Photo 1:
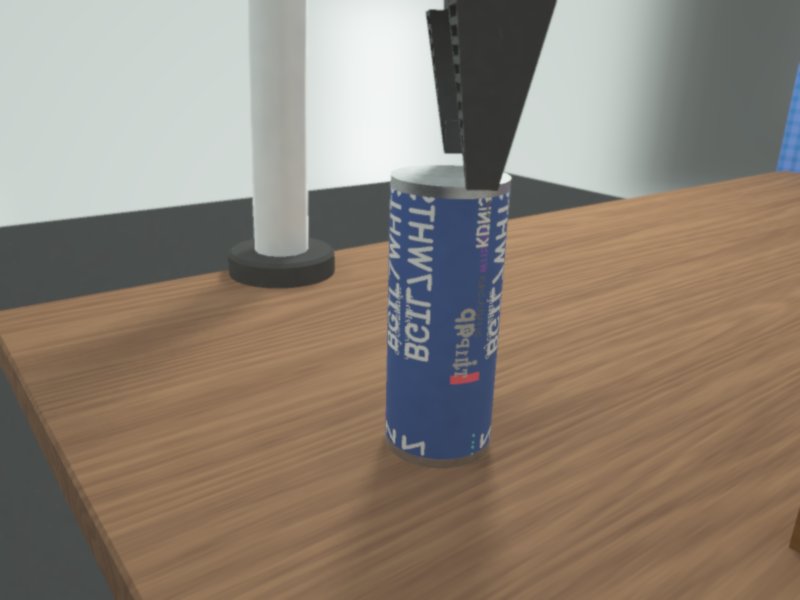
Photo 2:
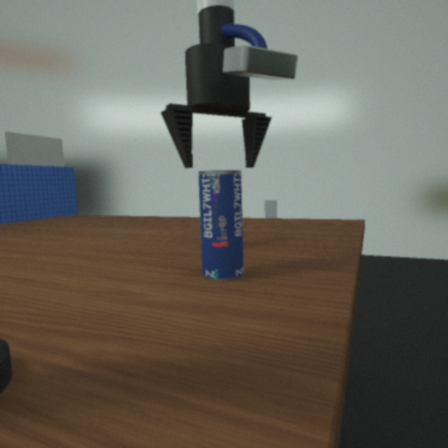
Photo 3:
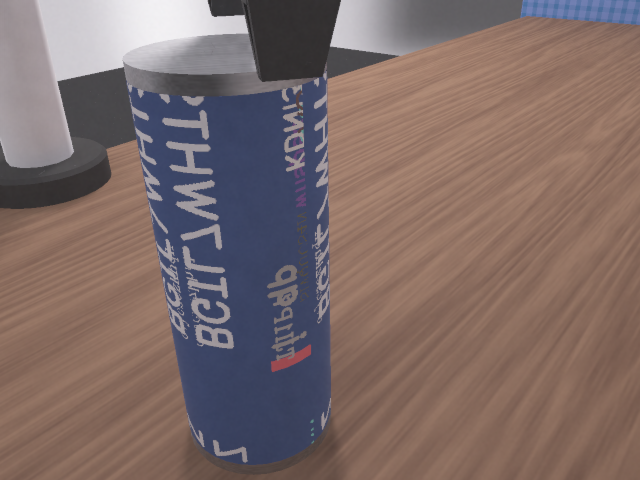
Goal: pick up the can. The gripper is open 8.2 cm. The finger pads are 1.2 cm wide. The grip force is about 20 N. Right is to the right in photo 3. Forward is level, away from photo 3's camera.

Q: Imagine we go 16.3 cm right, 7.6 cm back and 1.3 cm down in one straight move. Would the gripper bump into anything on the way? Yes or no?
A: No
